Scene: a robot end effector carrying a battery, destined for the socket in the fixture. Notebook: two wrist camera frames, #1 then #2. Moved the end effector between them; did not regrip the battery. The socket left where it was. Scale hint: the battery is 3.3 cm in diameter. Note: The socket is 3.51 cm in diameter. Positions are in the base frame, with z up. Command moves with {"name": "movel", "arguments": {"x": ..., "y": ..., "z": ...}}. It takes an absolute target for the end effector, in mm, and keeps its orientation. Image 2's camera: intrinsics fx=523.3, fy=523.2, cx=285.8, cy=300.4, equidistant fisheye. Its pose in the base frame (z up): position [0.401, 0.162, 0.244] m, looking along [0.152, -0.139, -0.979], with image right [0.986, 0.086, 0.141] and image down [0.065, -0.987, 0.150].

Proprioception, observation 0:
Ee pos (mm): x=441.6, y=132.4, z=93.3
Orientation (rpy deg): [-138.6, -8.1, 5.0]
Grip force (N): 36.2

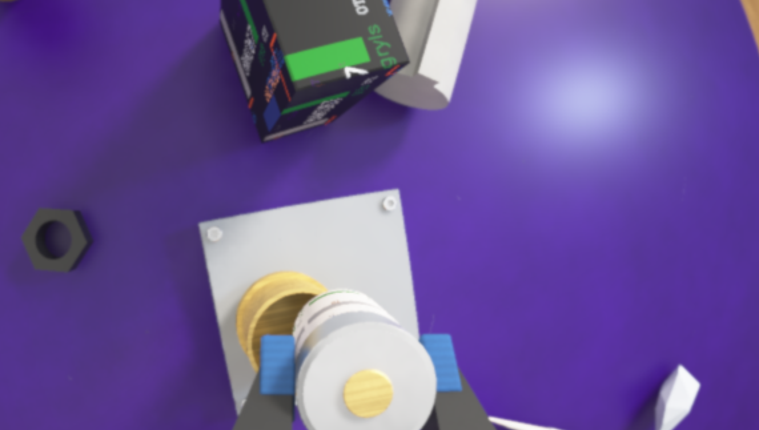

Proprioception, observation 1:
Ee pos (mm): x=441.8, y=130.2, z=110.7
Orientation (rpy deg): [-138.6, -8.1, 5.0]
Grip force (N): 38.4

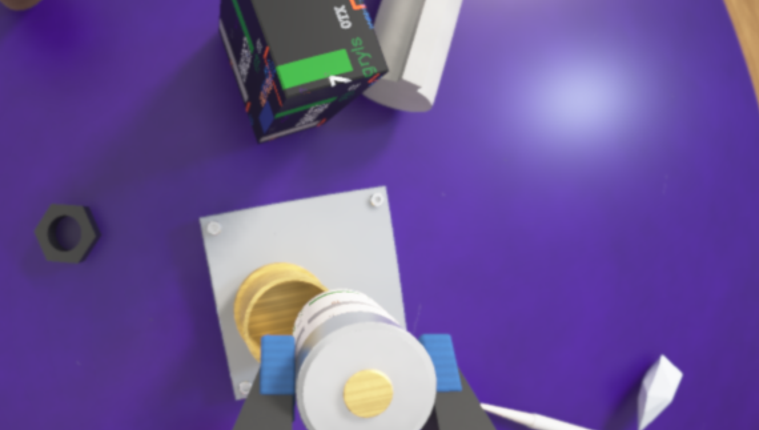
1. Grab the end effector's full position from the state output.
x=441.8, y=130.2, z=110.7

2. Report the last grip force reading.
38.4 N

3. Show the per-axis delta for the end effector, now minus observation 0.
x=0.2, y=-2.2, z=17.4
